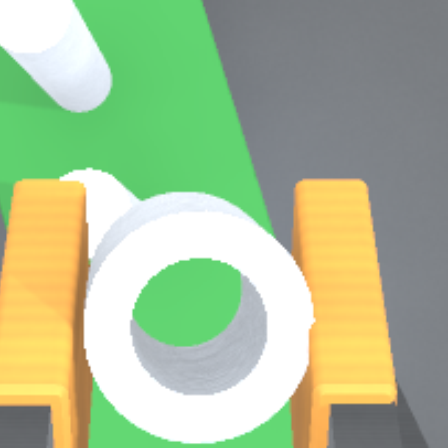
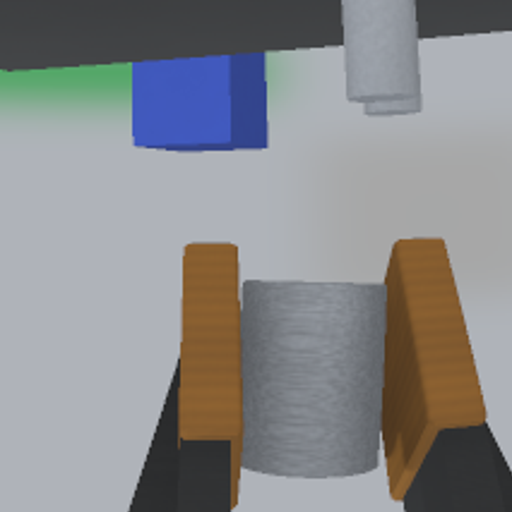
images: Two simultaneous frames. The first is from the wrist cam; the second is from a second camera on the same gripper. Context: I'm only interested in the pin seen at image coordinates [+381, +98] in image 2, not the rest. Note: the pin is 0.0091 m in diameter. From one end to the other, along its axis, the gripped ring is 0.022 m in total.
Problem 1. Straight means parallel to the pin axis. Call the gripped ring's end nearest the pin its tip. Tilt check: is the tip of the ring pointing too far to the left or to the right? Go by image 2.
right
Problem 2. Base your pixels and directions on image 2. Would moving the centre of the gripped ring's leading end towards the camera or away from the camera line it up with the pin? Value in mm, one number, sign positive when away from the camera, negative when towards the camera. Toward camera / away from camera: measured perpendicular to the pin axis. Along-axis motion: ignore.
9.1
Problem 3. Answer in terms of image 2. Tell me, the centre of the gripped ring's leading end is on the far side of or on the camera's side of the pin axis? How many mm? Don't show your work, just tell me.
9.1 mm to the camera's side
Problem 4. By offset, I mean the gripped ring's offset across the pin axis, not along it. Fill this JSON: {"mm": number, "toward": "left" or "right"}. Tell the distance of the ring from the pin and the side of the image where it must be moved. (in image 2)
{"mm": 9.0, "toward": "right"}
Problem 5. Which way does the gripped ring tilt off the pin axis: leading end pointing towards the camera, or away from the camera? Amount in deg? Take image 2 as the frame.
8° away
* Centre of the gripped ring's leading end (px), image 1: [184, 288]
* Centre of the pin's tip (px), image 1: [87, 213]
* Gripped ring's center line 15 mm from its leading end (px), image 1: [194, 313]
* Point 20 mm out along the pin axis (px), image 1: [68, 205]
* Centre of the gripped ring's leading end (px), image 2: [314, 282]
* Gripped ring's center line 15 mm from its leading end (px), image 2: [308, 407]
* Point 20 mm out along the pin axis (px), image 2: [387, 252]
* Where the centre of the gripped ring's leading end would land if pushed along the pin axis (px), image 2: [309, 93]
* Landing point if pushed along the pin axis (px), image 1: [189, 286]
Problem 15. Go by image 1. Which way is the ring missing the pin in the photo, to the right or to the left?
It's missing it to the right.
